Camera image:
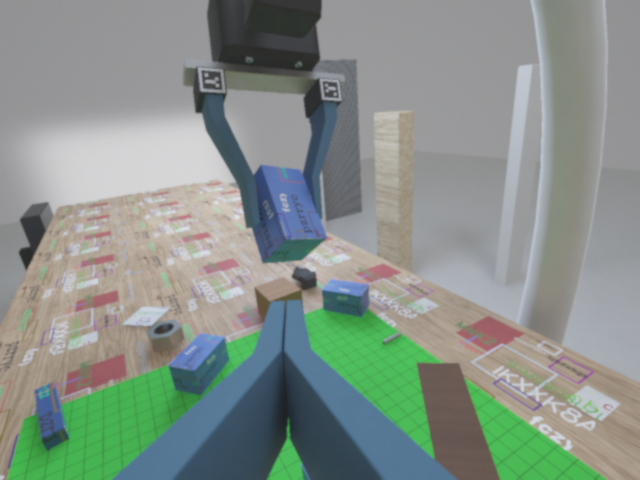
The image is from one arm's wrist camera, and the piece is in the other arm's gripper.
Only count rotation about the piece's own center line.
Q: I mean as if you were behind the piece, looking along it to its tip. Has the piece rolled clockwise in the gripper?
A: no
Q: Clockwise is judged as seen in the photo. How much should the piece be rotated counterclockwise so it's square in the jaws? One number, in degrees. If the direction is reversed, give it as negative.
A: 16
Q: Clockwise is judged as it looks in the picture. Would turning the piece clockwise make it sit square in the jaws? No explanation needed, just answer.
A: no
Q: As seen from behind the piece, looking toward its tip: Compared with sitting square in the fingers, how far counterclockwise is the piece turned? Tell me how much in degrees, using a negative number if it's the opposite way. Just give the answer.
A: 16
